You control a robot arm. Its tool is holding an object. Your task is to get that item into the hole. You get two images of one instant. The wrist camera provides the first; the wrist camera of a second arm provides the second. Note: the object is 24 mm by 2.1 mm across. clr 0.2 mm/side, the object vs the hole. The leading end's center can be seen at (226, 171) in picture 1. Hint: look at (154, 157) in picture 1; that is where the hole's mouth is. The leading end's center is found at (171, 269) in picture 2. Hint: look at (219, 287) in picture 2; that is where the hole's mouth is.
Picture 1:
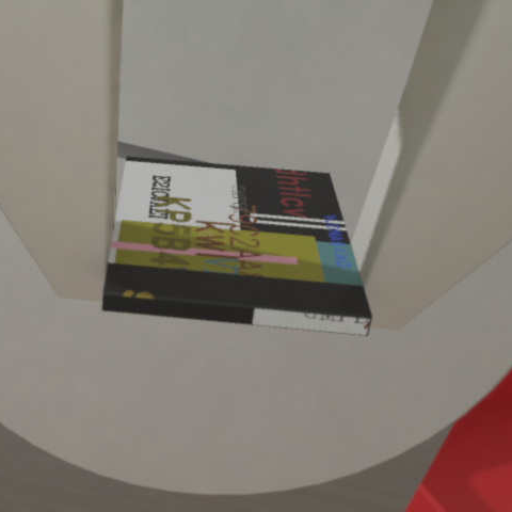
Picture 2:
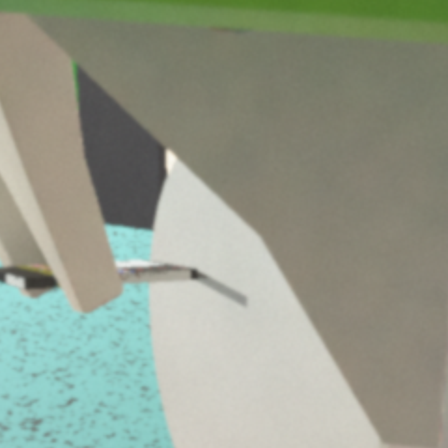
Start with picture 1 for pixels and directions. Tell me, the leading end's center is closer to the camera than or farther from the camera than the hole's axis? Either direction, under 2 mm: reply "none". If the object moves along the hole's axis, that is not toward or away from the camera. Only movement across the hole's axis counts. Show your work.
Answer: Picture 1: leading end at (226, 171), hole at (154, 157)
Picture 2: leading end at (171, 269), hole at (219, 287)
Let g be the gap along the axis, d the offset away from picture 1's camera, and s the offset to the right in picture 1
s ≈ 9.2 mm
In picture 1 it looks 0.7 mm out along the axis: 0.44 g + 0.9 d - 0.07 s = 0.7
In picture 2 it looks 8.7 mm out along the axis: 0.9 g + 0.03 d - 0.43 s = 8.7
Solving: g = 14.2 mm, d = -5.5 mm
Answer: closer
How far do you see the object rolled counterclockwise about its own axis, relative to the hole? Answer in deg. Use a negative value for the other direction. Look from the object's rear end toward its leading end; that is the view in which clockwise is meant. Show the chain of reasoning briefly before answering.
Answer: Across its leading end, its midline runs from (126, 163) to (328, 180)
Matched to the hole, that would run from (128, 148) to (323, 195)
So it's rolled about 9° counterclockwise
Answer: +9
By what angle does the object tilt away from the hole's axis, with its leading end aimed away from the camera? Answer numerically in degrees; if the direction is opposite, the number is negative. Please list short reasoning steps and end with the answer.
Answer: Leading end at (226, 171)
30 mm back along its center line: (234, 303)
If it were straight, that would be at (231, 317)
The difference has a component of 14.0 px closer to the camera
At about 8.95 px/mm, that's 14.0 / 8.95 = 1.6 mm
Its rear end leans asin(1.6 / 30) = 3° that way, so its leading end points farther from the camera
Answer: +3
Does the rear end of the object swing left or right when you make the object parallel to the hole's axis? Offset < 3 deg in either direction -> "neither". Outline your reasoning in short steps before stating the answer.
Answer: Leading end at (226, 171)
30 mm back along its center line: (234, 303)
If it were straight, that would be at (231, 317)
The difference has a component of 2.0 px right
At about 10.98 px/mm, that's 2.0 / 10.98 = 0.2 mm
Its rear end leans asin(0.2 / 30) = 0° that way
Answer: neither
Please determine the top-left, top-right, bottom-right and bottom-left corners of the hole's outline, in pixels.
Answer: (68, 129), (243, 170), (238, 186), (65, 145)
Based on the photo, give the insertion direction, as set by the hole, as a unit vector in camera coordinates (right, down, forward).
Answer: [0.11, -0.52, 0.85]
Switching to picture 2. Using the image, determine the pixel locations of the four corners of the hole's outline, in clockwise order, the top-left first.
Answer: (193, 268), (247, 296), (247, 308), (193, 279)
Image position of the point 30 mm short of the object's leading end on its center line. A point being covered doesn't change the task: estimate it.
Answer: (15, 277)
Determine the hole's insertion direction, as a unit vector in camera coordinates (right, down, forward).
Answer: [0.83, -0.16, 0.53]
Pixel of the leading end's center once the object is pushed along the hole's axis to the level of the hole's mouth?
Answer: (237, 262)
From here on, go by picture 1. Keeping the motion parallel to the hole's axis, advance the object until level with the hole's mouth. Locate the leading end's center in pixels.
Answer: (224, 123)
